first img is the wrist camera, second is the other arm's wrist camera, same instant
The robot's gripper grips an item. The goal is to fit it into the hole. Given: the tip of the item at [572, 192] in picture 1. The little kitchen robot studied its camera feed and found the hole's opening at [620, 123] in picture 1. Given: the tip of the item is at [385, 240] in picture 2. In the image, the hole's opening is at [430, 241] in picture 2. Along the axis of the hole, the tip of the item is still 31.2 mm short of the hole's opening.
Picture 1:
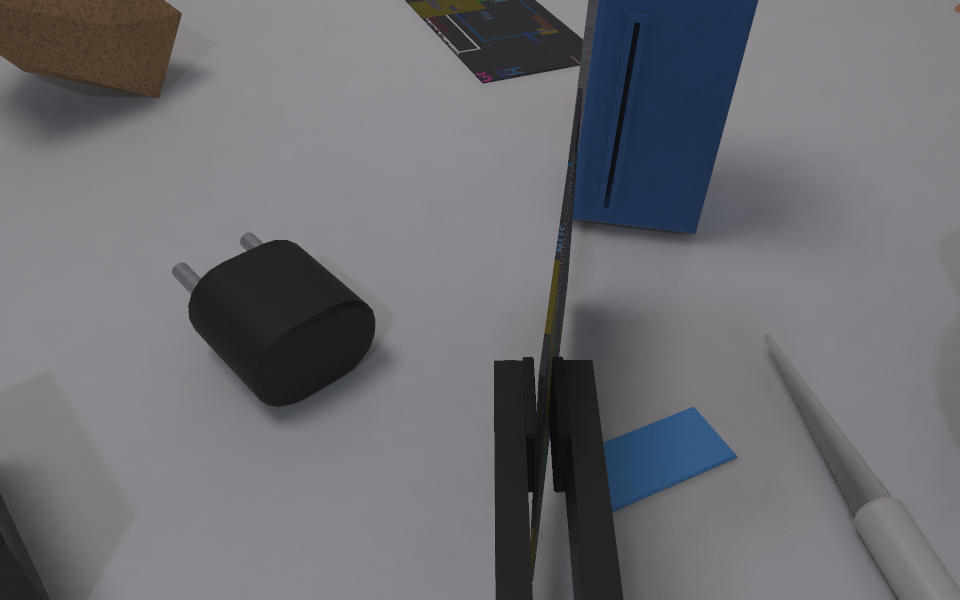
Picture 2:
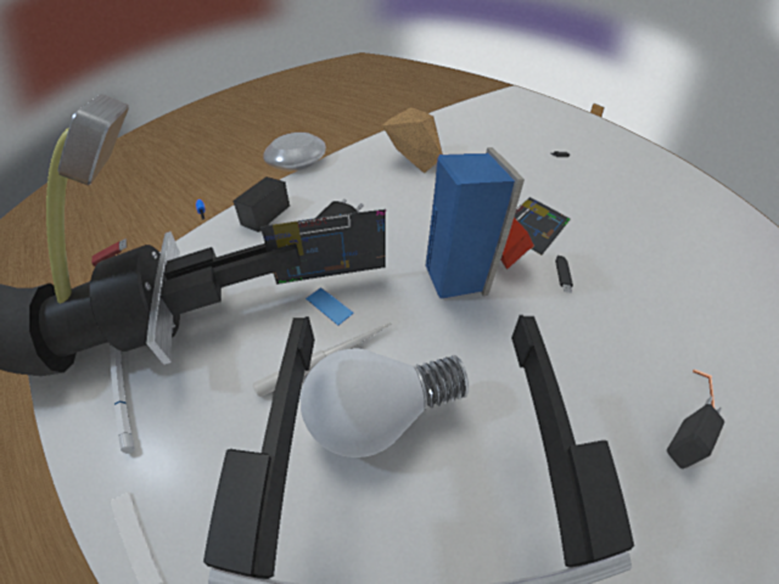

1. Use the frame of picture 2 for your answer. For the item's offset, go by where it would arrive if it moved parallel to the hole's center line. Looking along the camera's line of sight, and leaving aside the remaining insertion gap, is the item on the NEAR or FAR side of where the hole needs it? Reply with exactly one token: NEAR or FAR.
FAR

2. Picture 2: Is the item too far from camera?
Yes

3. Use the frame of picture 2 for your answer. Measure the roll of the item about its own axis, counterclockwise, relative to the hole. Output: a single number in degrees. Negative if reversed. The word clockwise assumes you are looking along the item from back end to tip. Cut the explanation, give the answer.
3
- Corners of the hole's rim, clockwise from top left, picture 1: [633, 26], [639, 26], [608, 205], [603, 205]
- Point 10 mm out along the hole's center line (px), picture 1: [619, 143]
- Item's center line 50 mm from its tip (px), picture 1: [554, 337]
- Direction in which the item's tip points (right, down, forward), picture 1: [0.15, -0.65, 0.74]
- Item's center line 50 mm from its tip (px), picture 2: [317, 249]
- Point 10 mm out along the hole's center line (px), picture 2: [417, 242]
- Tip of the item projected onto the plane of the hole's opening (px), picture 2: [426, 234]
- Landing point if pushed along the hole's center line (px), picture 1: [581, 126]

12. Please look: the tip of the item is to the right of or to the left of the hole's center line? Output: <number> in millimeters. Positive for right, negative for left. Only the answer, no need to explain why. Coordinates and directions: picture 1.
-10.2

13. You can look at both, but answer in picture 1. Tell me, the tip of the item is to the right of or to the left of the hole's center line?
Left

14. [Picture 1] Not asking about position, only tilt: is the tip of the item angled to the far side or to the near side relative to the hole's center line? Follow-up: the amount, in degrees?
Far side, 1 deg

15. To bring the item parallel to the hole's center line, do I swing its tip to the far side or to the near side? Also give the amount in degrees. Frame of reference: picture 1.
Near side, 1 deg
